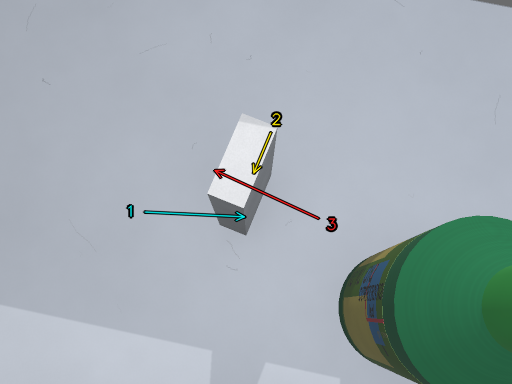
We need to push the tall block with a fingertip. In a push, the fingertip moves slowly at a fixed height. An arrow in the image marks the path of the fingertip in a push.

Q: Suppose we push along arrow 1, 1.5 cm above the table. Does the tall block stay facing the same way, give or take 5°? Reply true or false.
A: false
